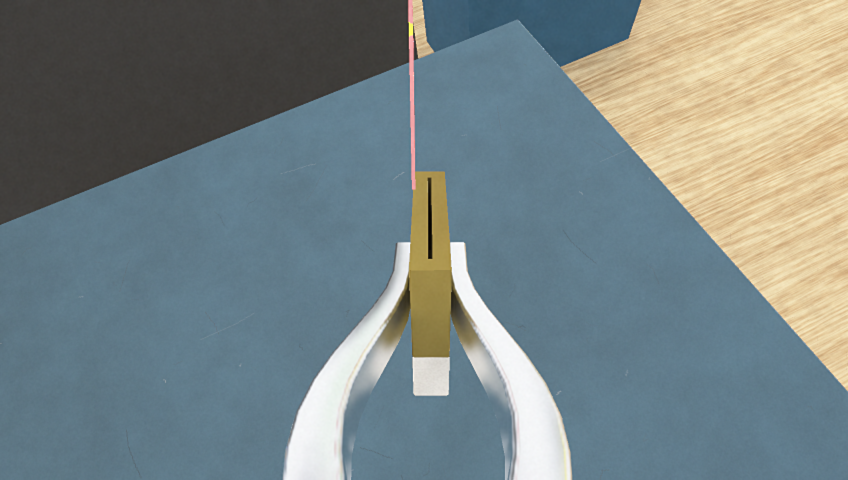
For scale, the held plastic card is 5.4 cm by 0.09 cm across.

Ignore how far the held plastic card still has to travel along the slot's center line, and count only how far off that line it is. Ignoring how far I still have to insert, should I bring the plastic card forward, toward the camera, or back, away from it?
I should bring it back.
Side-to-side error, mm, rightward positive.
-5.0 mm
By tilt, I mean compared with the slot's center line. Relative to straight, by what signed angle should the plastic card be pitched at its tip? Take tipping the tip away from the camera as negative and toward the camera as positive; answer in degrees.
-4°
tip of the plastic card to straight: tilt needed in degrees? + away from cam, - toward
+4°
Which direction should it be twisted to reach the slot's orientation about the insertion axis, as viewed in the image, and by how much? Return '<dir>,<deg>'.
clockwise,2
